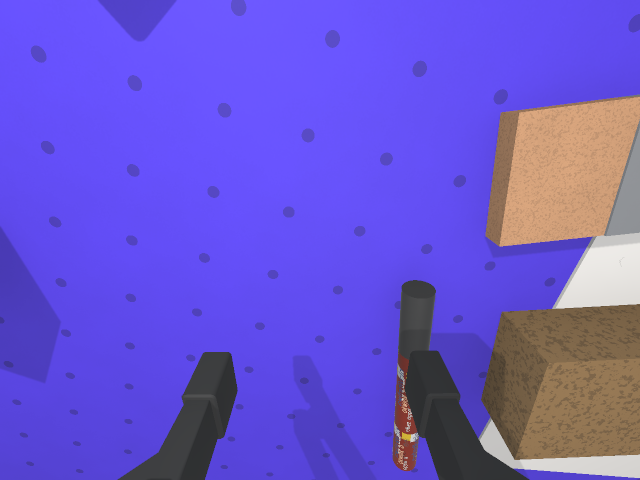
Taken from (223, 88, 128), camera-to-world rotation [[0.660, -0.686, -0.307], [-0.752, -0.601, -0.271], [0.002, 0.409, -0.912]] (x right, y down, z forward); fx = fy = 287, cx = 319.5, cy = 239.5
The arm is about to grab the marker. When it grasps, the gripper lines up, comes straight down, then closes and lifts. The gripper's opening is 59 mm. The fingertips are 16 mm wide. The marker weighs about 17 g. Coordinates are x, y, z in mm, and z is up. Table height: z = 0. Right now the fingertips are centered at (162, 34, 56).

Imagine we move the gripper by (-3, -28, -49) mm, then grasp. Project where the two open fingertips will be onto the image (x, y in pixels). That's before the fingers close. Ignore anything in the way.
(301, 323) and (412, 322)

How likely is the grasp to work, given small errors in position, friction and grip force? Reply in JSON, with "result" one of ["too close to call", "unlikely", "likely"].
{"result": "unlikely"}
